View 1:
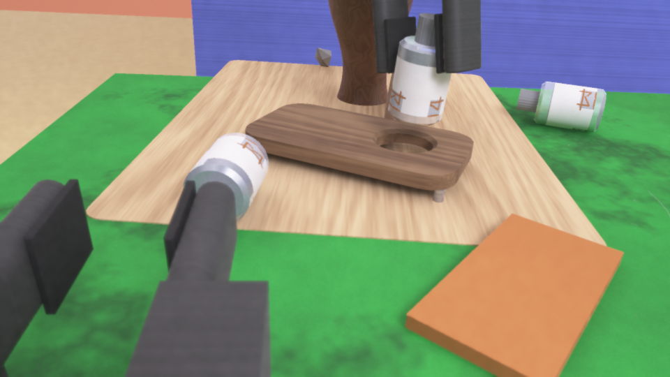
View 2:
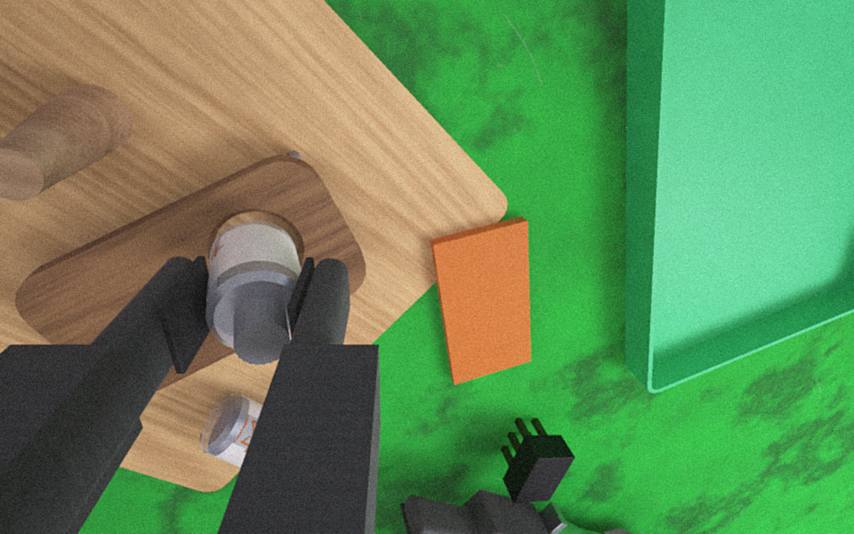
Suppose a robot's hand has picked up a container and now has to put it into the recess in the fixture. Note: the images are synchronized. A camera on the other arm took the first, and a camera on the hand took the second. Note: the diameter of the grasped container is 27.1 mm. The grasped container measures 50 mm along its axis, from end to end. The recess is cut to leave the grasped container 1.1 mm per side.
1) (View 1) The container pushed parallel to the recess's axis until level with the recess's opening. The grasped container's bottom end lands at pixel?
(411, 138)
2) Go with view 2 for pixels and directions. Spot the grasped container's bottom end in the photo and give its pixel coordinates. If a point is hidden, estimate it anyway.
(254, 254)
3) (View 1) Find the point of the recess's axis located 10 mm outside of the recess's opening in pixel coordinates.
(406, 121)
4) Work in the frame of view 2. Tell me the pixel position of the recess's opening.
(257, 251)
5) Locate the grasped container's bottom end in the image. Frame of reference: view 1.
(414, 116)
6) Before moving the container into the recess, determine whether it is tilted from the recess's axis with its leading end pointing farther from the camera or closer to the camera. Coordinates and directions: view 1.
farther
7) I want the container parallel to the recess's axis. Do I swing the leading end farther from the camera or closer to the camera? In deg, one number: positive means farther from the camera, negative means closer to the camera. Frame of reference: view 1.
-3
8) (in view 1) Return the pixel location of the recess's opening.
(404, 140)
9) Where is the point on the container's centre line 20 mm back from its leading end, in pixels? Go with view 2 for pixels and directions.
(257, 284)
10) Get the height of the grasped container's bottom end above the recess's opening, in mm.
11.7
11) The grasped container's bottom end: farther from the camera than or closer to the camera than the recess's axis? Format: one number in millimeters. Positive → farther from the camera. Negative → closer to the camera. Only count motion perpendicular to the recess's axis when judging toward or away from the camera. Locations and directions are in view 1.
3.7
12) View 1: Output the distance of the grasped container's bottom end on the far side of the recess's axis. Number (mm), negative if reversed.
3.7
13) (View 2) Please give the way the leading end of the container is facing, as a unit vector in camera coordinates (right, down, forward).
[-0.35, -0.47, 0.81]
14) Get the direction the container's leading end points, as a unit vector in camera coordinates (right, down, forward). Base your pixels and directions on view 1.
[-0.11, 0.86, 0.50]
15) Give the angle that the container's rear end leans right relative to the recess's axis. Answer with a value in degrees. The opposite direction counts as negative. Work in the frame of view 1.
4
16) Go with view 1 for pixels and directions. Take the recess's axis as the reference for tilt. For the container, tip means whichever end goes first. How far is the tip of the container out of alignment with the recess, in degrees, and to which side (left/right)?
4 degrees, left
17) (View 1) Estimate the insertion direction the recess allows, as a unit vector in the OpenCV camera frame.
[-0.05, 0.89, 0.45]
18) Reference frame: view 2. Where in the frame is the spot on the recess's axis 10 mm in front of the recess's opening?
(256, 264)
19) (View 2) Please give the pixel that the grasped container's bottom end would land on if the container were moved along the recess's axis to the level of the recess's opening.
(256, 238)
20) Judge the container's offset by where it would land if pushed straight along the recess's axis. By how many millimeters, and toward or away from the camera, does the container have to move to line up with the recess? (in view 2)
4.9 mm away from the camera.
